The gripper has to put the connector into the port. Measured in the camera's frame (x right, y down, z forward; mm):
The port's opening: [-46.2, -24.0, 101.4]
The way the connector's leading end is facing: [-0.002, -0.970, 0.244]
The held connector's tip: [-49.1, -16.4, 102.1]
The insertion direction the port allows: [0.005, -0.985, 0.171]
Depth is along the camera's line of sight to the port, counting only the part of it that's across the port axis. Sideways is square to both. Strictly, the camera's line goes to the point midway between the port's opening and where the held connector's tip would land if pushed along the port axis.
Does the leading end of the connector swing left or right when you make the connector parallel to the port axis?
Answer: left
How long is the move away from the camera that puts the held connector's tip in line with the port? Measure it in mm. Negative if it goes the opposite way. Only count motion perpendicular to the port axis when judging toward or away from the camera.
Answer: -3
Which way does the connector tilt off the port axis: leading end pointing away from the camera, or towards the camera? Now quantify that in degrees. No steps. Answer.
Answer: away, 4°
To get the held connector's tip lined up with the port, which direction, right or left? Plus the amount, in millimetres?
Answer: right, 2 mm
